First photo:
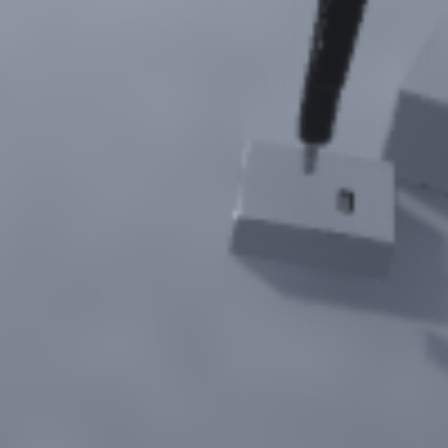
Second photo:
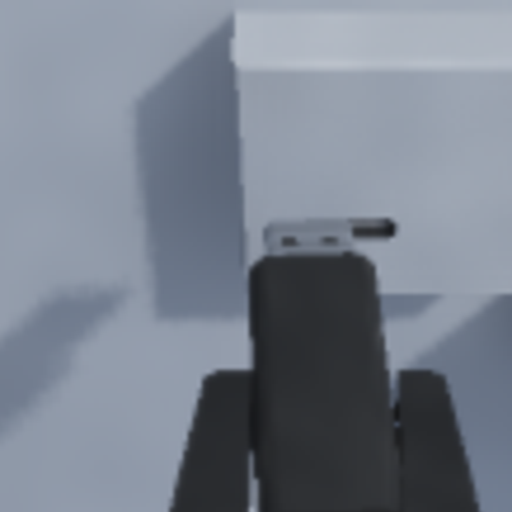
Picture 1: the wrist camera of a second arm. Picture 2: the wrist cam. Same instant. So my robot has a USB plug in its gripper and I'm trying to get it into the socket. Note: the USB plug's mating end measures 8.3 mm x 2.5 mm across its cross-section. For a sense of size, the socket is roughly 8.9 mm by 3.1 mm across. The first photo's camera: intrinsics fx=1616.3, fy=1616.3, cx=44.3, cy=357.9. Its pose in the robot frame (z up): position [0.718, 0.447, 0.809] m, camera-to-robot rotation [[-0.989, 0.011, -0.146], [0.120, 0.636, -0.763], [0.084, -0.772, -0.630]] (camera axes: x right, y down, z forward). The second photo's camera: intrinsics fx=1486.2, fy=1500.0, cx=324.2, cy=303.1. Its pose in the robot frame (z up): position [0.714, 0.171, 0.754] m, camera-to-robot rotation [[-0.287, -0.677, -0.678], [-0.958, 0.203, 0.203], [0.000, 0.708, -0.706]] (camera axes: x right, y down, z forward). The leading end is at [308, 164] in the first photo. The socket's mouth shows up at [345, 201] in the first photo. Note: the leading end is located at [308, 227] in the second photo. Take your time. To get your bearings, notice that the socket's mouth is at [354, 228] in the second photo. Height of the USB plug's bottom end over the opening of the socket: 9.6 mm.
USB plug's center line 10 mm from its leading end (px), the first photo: [317, 116]
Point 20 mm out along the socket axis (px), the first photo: [367, 111]
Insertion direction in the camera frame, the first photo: [-0.08, 0.77, 0.63]
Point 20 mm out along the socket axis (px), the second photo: [357, 375]
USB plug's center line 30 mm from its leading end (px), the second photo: [327, 477]
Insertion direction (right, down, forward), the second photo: [0.00, -0.71, 0.71]
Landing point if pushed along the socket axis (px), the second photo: [308, 161]
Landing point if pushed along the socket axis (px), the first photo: [299, 206]
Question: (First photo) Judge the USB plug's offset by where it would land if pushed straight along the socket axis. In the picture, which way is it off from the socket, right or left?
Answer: left
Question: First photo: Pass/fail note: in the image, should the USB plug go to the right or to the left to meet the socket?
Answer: To the right
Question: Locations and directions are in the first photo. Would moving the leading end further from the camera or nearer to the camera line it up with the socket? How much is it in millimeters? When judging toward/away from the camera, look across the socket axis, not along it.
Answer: Further, 5.3 mm
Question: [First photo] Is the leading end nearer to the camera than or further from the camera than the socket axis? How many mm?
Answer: Nearer, 5.3 mm
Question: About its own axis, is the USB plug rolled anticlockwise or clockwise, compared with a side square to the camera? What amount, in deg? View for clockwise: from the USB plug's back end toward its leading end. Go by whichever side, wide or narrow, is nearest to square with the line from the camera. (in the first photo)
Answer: Unclear from this view: somewhere between 33° clockwise and 12° anticlockwise. A closer look or another angle would help.
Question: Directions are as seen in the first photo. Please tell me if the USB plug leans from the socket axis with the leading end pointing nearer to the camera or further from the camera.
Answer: Nearer
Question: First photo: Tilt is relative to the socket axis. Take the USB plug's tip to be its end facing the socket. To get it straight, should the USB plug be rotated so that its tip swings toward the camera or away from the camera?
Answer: Away from the camera
